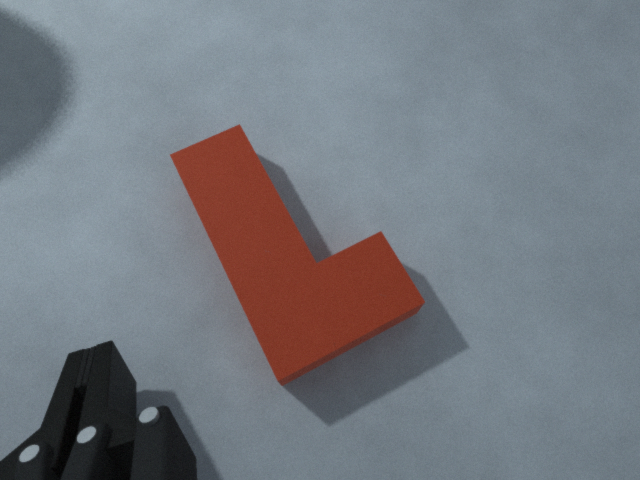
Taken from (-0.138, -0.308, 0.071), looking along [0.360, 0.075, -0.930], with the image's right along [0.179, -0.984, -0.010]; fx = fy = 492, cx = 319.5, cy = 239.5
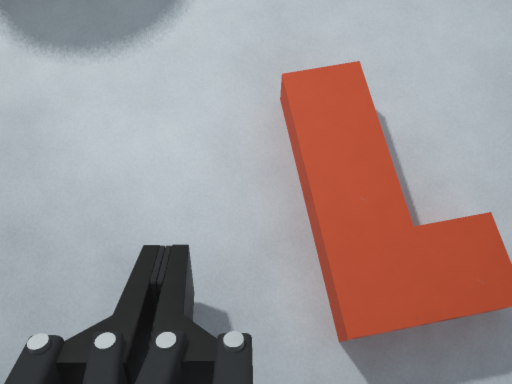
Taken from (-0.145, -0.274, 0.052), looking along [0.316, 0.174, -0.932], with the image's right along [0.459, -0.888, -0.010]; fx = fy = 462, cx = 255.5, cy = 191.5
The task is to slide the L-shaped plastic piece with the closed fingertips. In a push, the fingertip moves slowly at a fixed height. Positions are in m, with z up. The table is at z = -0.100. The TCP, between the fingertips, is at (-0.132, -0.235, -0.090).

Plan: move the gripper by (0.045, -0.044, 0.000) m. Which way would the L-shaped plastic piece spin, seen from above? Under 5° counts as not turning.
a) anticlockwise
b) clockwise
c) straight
c

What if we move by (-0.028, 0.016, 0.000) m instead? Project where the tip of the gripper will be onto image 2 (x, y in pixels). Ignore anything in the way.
(74, 329)
